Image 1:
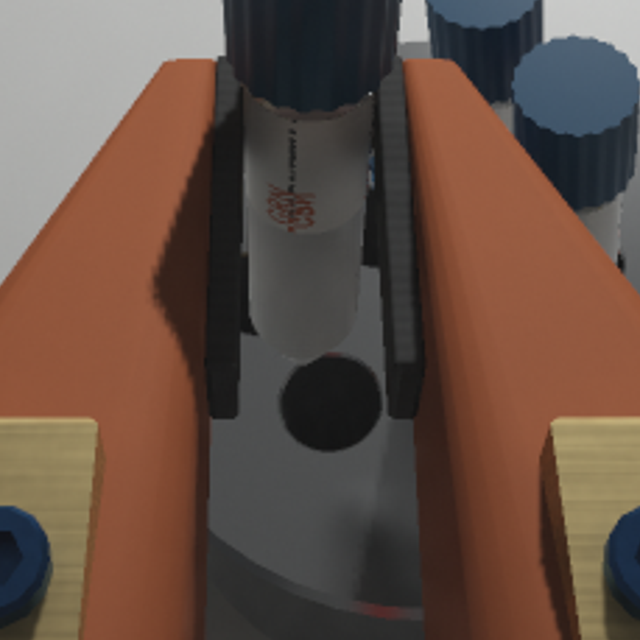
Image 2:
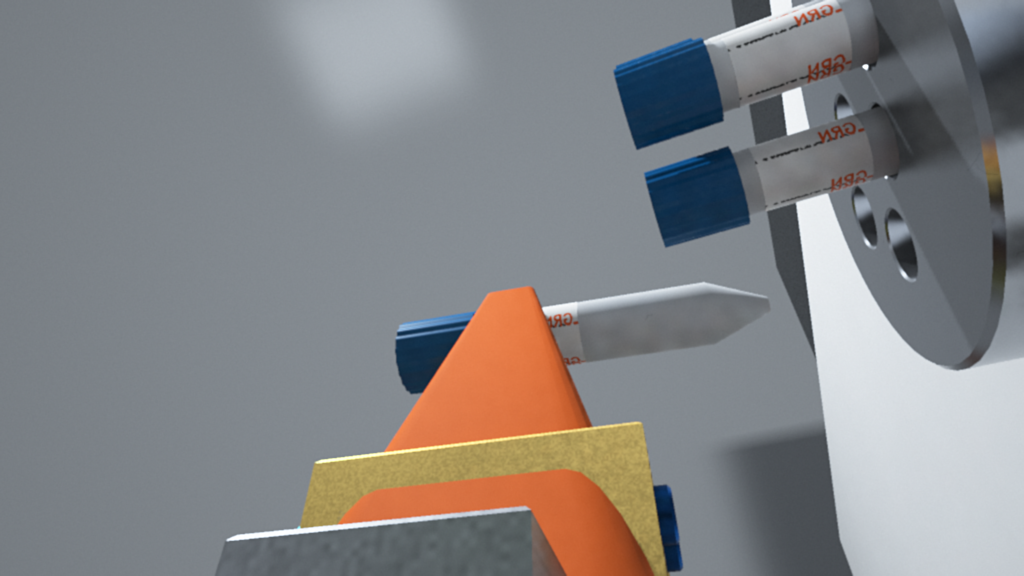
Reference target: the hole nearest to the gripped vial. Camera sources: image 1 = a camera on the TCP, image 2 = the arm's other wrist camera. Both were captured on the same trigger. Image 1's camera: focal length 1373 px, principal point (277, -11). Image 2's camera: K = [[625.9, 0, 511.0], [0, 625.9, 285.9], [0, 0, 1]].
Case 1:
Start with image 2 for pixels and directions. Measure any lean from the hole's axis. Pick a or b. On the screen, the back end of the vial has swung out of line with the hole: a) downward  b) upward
b

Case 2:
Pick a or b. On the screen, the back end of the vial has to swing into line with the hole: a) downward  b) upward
a

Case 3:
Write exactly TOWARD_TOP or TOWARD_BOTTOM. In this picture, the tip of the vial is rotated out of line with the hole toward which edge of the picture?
TOWARD_BOTTOM

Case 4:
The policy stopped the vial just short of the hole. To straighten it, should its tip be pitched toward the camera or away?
Its tip should be pitched toward the camera.

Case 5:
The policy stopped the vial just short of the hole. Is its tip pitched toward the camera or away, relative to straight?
Its tip is pitched away from the camera.

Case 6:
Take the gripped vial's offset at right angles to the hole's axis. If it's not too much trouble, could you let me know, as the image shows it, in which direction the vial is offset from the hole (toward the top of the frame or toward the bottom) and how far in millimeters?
Toward the bottom of the frame, 4 mm

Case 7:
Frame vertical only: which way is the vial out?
Toward the bottom

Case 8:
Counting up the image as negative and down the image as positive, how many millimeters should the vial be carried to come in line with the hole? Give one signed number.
-4 mm

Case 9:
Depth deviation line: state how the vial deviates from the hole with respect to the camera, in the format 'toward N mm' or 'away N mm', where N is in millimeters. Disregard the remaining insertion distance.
toward 3 mm
